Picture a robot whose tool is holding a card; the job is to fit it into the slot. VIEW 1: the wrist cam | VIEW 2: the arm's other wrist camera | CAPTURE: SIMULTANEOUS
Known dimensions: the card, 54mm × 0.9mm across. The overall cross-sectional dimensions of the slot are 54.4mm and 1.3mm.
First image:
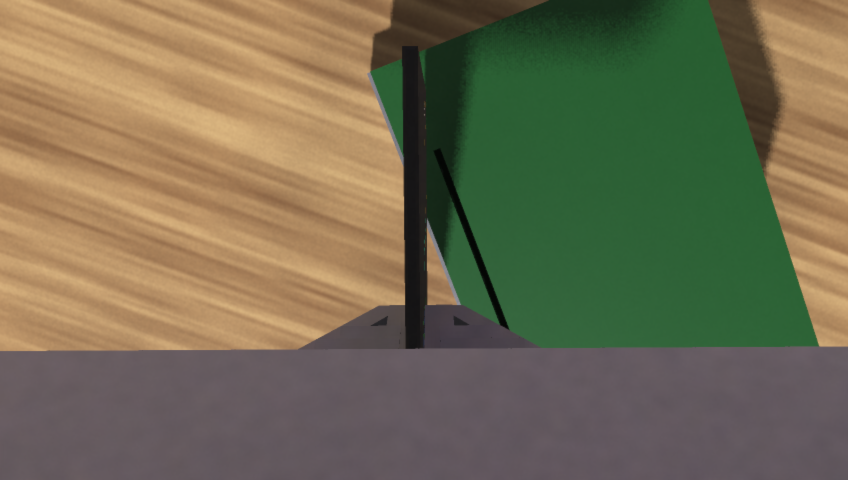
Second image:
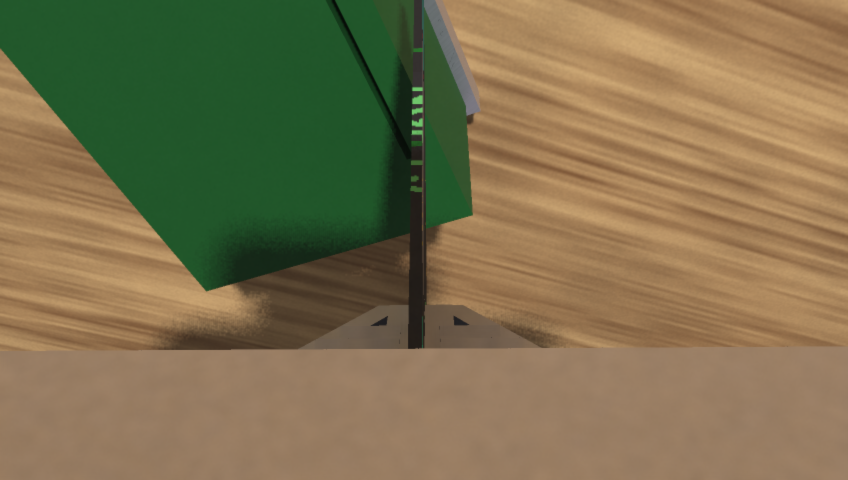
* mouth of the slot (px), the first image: (492, 294)
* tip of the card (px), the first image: (424, 253)
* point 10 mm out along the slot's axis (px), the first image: (496, 307)
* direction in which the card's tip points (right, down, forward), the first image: [0.01, -0.16, 0.99]
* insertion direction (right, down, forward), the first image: [0.01, -0.16, 0.99]
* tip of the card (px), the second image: (421, 89)
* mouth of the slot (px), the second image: (342, 24)
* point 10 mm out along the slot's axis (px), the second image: (337, 59)
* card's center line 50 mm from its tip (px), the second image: (420, 346)
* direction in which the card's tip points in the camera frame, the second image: [0.00, -0.69, 0.73]
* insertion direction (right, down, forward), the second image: [0.00, -0.69, 0.73]
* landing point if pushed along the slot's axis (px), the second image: (421, 71)
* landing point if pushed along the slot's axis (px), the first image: (424, 248)
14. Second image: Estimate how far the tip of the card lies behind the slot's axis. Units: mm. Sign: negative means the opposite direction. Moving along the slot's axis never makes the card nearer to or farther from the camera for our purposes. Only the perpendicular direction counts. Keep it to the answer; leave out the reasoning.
+6.8
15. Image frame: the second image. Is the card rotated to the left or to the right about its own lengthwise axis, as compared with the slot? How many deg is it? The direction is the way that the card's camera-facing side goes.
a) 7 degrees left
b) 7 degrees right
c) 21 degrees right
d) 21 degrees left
c
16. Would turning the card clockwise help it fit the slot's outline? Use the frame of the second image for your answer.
No.
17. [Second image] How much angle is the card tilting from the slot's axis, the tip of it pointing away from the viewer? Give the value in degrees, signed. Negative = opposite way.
0
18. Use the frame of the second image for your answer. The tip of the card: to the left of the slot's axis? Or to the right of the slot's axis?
right
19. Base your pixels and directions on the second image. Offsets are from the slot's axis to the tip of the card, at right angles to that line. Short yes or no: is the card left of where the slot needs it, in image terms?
No
